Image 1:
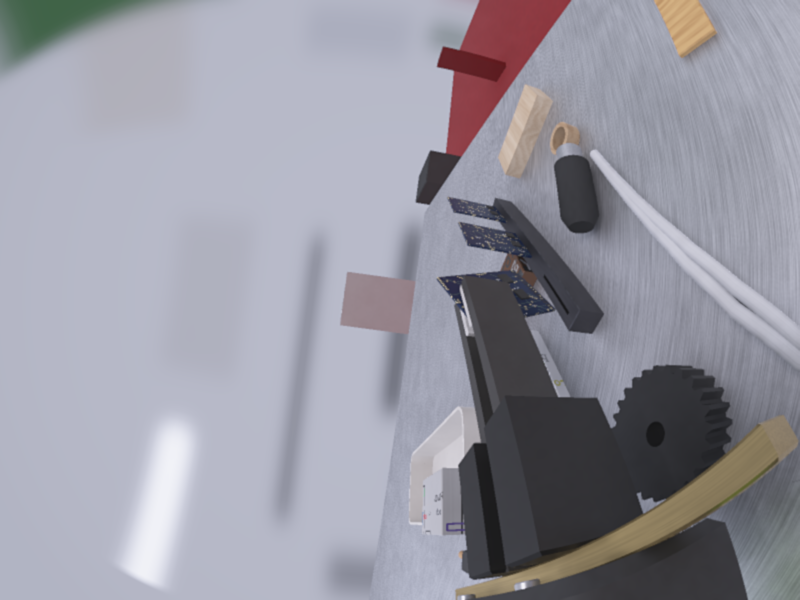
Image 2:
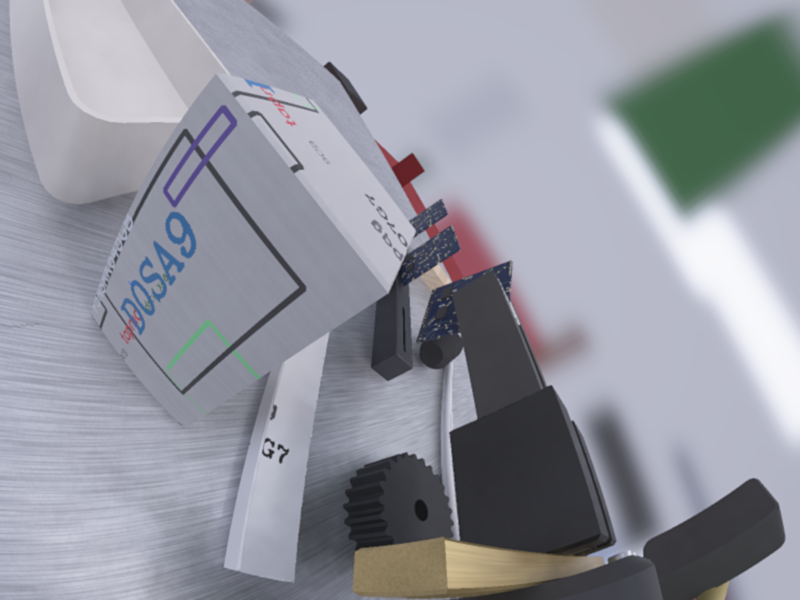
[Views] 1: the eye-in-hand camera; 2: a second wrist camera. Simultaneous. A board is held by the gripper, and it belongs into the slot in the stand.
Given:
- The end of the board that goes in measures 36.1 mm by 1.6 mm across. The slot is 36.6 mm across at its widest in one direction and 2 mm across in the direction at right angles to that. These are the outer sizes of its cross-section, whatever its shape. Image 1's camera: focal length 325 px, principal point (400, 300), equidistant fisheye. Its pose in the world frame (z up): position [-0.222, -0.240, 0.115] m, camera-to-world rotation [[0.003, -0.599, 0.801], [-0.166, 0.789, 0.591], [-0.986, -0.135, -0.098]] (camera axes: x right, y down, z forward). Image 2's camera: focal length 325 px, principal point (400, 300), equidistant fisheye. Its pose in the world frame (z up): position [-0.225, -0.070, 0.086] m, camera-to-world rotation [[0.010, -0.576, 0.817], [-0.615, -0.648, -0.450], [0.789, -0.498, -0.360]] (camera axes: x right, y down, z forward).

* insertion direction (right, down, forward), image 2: [-0.79, 0.50, 0.36]
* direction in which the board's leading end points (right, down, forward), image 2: [-0.71, 0.27, 0.65]
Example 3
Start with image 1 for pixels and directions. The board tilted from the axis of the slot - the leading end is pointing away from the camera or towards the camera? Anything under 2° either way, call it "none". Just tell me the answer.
away
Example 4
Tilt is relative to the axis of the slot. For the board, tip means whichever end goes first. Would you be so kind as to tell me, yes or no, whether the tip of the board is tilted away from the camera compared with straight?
Yes
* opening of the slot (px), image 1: (555, 293)
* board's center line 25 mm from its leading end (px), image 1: (498, 294)
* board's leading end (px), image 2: (425, 315)
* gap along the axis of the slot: 14.2 mm
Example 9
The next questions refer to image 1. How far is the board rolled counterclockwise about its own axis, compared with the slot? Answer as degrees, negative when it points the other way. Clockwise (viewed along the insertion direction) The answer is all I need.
0
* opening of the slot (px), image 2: (404, 327)
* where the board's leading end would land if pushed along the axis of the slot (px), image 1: (555, 293)
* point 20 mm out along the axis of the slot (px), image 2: (434, 309)
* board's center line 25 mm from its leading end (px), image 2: (464, 302)
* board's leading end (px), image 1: (533, 289)
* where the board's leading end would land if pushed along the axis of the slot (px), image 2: (404, 327)
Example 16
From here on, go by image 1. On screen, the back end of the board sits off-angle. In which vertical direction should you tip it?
Up
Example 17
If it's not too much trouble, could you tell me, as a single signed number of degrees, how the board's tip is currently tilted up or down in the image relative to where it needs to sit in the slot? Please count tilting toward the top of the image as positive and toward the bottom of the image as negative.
+12°
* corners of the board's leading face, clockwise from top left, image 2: (432, 289), (433, 291), (417, 343), (415, 341)
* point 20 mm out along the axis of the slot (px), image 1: (524, 287)
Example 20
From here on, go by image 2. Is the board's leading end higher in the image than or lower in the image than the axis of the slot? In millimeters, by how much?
0.0 mm
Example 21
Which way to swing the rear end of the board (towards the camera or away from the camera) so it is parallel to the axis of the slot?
away
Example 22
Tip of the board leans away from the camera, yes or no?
Yes
